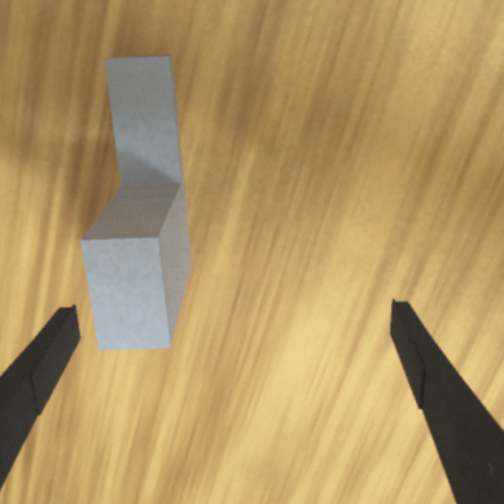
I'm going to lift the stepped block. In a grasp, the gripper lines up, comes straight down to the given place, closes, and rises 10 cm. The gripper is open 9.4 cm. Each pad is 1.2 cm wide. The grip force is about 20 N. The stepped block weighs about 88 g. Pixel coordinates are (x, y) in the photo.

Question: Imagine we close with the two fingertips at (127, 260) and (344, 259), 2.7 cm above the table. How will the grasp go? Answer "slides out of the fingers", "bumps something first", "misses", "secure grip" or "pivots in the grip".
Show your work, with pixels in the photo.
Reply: Way in: a finger hits the stepped block at (101, 326).
Answer: bumps something first
